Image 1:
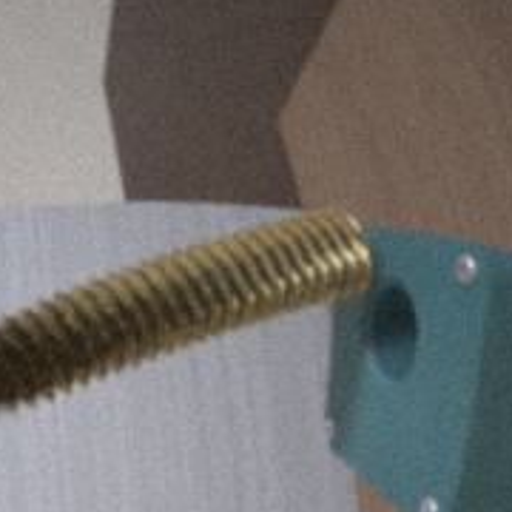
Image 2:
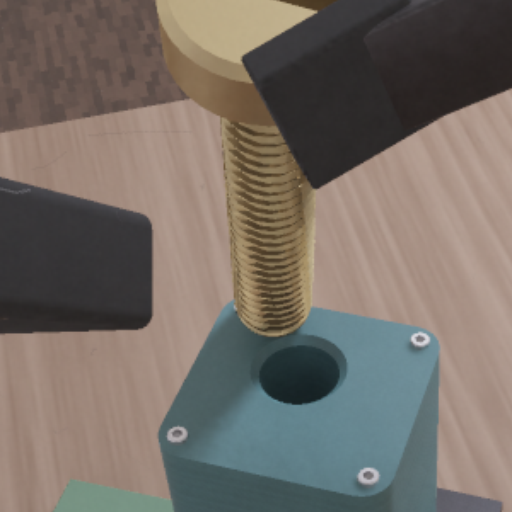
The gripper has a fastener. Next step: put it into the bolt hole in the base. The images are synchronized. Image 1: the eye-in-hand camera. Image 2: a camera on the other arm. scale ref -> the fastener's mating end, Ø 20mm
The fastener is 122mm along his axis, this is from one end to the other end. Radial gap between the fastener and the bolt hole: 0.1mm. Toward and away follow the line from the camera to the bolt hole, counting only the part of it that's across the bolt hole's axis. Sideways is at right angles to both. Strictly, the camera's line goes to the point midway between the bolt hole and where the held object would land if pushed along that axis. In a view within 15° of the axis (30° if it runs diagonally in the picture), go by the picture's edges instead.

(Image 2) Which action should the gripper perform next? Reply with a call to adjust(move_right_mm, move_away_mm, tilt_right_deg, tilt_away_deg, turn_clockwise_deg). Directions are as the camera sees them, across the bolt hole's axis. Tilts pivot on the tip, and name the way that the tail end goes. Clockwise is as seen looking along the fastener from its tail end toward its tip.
adjust(4.8, -19.5, -2, 20, 0)
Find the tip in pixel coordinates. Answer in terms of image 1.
(346, 249)
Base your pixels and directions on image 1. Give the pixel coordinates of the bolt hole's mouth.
(386, 331)
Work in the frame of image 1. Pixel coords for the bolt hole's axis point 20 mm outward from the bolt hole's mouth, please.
(300, 325)
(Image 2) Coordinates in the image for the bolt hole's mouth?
(298, 369)
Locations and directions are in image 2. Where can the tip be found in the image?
(273, 304)
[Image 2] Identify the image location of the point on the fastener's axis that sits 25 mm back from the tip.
(272, 257)
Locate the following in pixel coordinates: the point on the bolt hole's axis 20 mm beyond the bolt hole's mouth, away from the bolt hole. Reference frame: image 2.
(293, 311)
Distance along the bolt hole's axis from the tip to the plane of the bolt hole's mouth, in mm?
4.4 mm
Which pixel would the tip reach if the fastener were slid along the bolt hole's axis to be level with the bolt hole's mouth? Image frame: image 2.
(274, 316)
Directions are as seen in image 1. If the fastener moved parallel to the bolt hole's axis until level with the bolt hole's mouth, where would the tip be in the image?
(363, 251)
